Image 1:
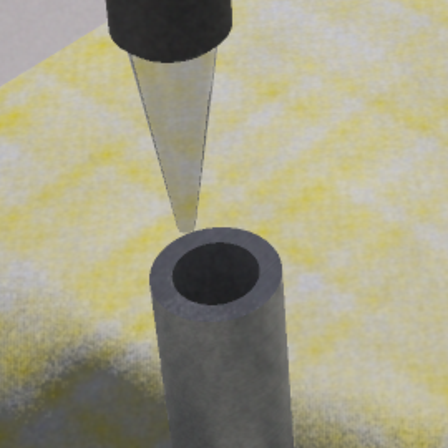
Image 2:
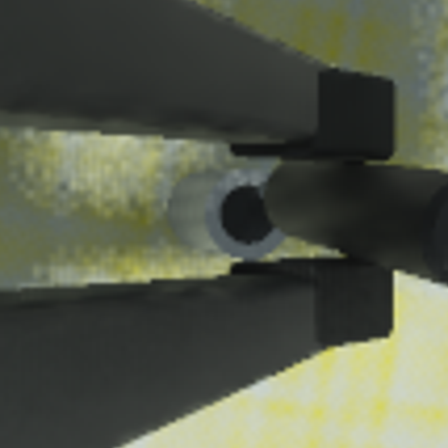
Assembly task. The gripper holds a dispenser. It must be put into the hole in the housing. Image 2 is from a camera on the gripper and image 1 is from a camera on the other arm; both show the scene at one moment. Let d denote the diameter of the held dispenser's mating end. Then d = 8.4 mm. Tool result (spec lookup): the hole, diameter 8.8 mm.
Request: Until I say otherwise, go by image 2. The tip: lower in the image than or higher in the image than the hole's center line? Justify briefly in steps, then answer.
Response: Tip at [262, 188], hole at [248, 214]
Gap along the axis ≈ 9.6 mm
Pushed straight in, it lands at [248, 188]
Its miss has a component of 26.0 px toward the top of the picture
Scale that way ≈ 6.8 px/mm
Offset = 26.0 / 6.8 = 3.8 mm
Answer: higher
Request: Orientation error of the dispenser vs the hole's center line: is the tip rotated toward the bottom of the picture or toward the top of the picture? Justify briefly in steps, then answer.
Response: Tip at [262, 188]
50 mm back along its center line: [363, 210]
If it were straight, that would be at [362, 190]
The difference has a component of 19.9 px toward the bottom of the picture
At about 8.98 px/mm, that's 19.9 / 8.98 = 2.2 mm
Its rear end leans asin(2.2 / 50) = 3° that way, so its tip points toward the top of the picture
Answer: up
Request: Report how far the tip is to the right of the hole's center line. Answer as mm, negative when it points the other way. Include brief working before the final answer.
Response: Tip at [262, 188], hole at [248, 214]
Gap along the axis ≈ 9.6 mm
Pushed straight in, it lands at [248, 188]
Its miss has a component of 0.5 px left
Scale that way ≈ 6.52 px/mm
Offset = 0.5 / 6.52 = 0.1 mm
Answer: -0.1
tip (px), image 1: [186, 227]
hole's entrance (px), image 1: [216, 273]
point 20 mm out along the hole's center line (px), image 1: [200, 122]
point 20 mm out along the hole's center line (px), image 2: [280, 217]
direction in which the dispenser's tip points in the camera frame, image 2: [-0.24, -0.18, 0.95]
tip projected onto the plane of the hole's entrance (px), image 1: [194, 297]
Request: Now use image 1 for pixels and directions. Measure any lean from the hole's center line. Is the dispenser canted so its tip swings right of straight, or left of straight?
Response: Left
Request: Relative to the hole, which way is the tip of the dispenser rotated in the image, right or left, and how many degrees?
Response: Left, 2 degrees
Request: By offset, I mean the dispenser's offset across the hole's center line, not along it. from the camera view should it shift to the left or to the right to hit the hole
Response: to the right
